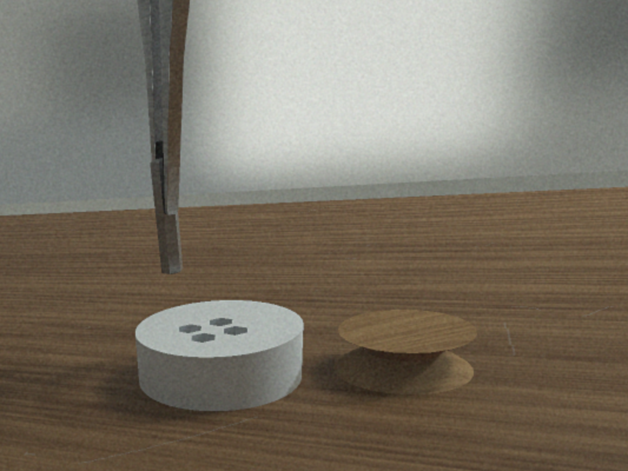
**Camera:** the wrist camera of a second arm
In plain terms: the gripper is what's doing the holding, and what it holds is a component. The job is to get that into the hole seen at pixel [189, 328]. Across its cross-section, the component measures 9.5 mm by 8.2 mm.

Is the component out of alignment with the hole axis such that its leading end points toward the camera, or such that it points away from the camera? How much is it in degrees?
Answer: 1° away

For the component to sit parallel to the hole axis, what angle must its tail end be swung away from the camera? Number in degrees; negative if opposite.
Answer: 1

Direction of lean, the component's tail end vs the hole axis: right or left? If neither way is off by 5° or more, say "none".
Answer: none

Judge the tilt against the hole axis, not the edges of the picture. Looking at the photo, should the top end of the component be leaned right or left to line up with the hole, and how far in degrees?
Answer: Right, 2°

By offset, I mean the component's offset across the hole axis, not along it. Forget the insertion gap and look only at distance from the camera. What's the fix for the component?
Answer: Move it toward the camera.

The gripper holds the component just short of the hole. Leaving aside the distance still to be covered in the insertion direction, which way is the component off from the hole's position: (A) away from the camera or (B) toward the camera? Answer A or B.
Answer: A

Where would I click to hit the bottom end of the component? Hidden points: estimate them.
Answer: (172, 271)

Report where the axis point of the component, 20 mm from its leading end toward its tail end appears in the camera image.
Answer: (167, 225)

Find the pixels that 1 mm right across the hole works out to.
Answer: 2.6

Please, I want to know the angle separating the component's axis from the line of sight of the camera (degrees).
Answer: 74

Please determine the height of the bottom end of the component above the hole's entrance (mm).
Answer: 15.3

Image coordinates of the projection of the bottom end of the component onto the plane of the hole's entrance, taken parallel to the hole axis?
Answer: (174, 305)

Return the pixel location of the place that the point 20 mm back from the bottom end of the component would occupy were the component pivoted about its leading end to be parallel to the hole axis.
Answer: (169, 224)

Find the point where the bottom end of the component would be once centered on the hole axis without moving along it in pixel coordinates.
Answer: (188, 291)
